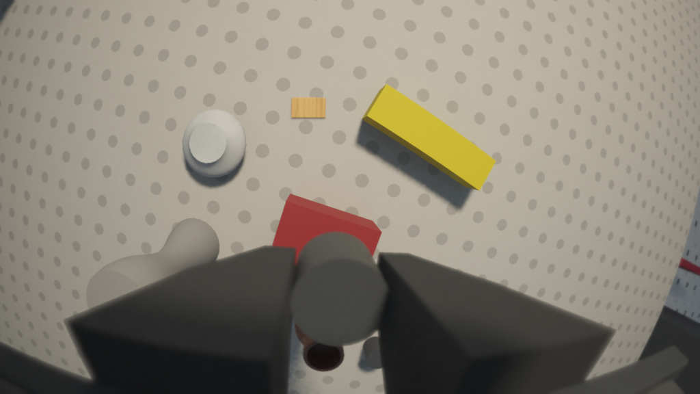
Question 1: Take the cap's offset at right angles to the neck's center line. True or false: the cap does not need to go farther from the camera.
False

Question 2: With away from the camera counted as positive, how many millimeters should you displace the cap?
44.1 mm

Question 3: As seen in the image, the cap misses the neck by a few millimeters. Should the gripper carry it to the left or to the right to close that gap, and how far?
To the left, 6.0 mm

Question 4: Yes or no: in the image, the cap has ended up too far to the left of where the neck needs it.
No

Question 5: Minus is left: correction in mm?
-6.0 mm
